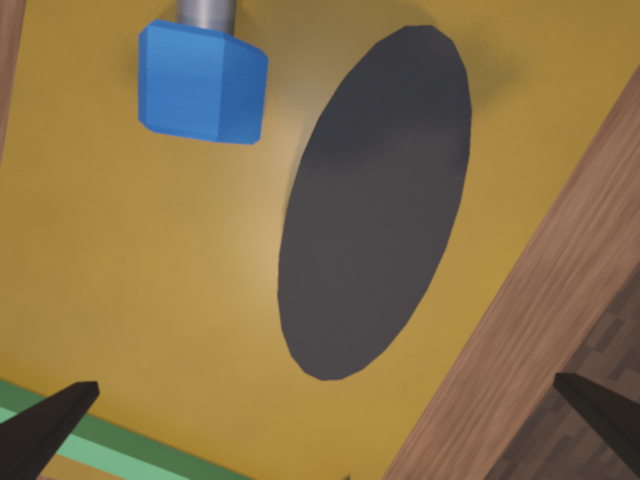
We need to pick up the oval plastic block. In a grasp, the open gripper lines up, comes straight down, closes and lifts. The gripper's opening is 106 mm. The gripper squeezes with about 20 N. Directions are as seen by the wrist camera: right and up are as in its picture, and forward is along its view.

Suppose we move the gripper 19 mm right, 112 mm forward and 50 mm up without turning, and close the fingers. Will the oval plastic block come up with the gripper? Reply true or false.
true
